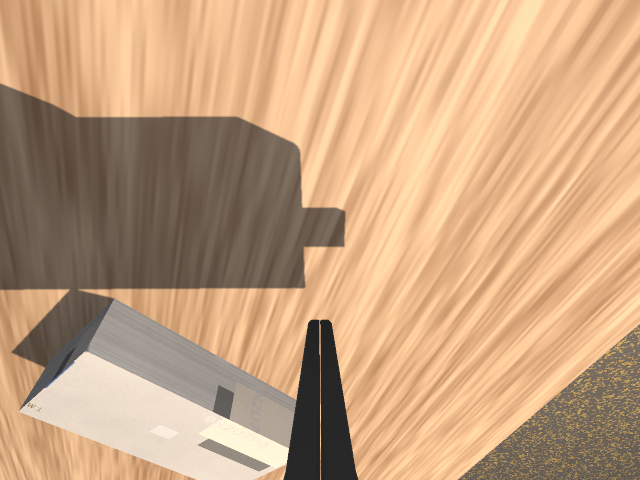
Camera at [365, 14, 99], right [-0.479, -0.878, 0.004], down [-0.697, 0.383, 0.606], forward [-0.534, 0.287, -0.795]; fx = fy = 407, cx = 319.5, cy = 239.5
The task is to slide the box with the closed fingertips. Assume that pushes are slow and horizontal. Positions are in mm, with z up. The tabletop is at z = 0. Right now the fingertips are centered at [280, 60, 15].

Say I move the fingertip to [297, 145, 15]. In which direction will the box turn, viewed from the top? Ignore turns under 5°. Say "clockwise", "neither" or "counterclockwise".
counterclockwise
